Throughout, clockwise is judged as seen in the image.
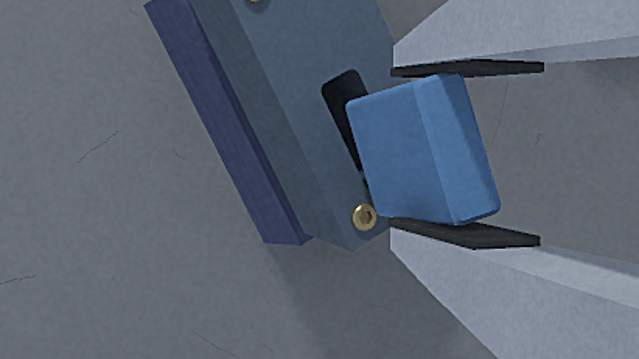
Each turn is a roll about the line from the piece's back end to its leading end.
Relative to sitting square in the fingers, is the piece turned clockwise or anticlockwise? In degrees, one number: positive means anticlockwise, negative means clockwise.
17
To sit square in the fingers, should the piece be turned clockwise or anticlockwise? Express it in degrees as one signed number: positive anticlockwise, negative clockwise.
-17
